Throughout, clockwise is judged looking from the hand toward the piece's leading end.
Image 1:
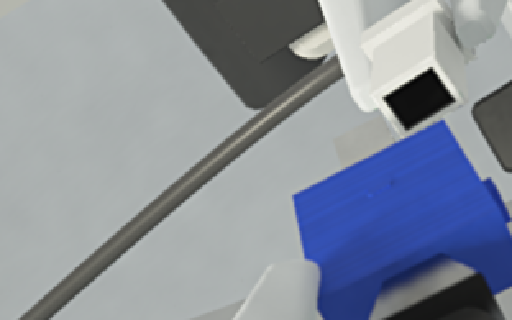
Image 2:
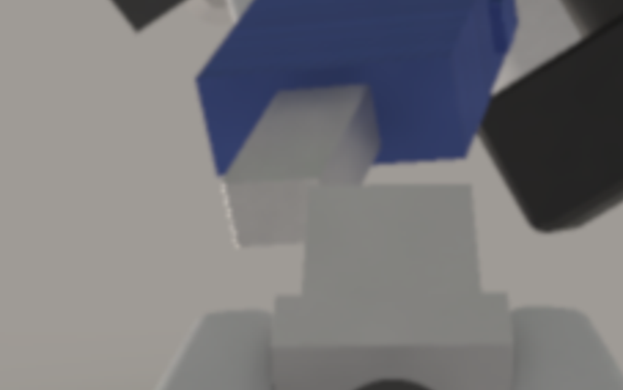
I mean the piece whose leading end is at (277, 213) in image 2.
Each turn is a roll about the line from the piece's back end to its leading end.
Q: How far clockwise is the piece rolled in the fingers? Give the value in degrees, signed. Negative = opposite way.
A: -25
